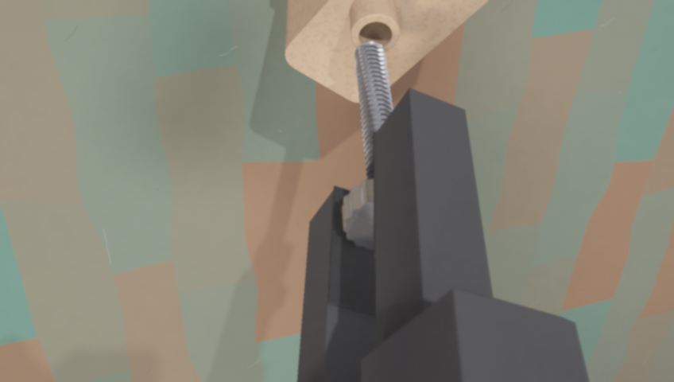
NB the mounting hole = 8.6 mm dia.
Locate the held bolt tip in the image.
(369, 52)
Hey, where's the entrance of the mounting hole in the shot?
(375, 35)
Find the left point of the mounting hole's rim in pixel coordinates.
(358, 37)
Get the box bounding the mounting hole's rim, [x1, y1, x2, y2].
[358, 21, 392, 49]
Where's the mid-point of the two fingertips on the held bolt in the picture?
(378, 169)
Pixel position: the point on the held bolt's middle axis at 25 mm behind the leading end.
(377, 121)
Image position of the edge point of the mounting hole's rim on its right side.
(392, 33)
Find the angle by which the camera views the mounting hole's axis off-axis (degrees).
38.2 deg
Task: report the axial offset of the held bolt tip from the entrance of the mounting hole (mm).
1.3 mm
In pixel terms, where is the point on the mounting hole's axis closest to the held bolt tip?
(375, 39)
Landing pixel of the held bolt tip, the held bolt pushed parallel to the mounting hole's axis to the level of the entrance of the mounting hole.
(369, 49)
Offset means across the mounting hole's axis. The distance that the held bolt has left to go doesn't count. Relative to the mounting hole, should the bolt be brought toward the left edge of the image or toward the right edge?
It should be brought toward the right edge.
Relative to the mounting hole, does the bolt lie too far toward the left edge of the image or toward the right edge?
It lies too far toward the left edge.
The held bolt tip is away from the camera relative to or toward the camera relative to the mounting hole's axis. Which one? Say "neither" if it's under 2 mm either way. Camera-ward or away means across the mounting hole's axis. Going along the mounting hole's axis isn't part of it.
Away
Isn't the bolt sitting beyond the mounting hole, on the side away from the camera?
Yes
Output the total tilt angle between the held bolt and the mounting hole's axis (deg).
1.7 deg
